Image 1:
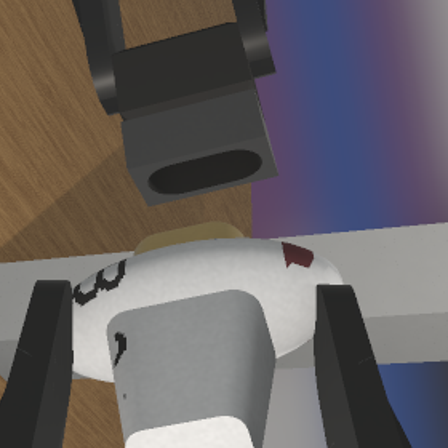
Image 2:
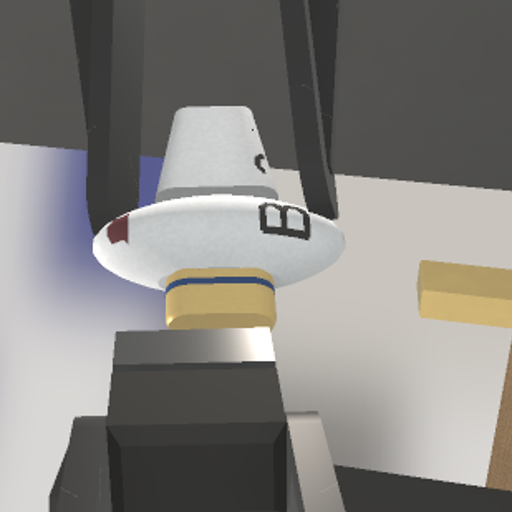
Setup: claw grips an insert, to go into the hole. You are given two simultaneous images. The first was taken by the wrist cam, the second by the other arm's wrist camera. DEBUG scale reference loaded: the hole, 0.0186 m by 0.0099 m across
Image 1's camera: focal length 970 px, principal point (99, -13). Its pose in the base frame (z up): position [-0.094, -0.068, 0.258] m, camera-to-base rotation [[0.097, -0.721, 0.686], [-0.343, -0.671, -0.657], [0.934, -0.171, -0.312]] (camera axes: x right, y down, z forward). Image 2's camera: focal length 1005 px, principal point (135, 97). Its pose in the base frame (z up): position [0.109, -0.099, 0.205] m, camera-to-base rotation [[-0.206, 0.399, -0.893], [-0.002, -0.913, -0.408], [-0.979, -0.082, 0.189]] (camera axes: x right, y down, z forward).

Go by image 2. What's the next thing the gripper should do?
Swing the insert's tail end 32.8 deg farther from the camera, pivoting on its tip. Shift the insert 4.5 mm left. Then slide it straight in.
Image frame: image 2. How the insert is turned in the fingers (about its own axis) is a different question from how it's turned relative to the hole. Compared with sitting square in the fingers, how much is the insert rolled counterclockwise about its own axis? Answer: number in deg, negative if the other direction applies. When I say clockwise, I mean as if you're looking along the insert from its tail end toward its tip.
14.5
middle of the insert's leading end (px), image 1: (189, 251)
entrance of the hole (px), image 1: (204, 172)
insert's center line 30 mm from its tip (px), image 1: (191, 390)
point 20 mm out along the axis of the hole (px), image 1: (228, 293)
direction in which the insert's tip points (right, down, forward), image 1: [0.08, -0.31, 0.95]
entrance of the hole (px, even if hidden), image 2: (193, 369)
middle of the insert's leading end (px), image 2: (221, 325)
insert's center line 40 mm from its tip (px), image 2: (213, 125)
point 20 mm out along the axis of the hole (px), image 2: (191, 302)
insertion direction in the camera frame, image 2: [-0.03, 0.30, -0.95]
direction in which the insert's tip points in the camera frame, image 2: [-0.02, 0.77, -0.64]
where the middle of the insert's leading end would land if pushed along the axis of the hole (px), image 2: (225, 369)
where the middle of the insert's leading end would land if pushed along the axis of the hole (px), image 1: (177, 179)
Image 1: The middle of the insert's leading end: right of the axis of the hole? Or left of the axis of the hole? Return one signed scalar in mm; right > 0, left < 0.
-4.5
